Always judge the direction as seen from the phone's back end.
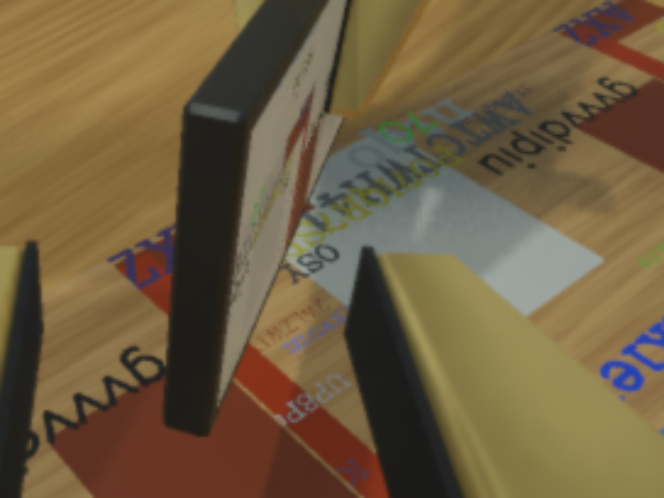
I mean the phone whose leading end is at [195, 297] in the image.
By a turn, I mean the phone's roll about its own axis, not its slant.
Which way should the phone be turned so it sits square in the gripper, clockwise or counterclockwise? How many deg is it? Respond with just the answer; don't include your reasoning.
Clockwise, 1.7°
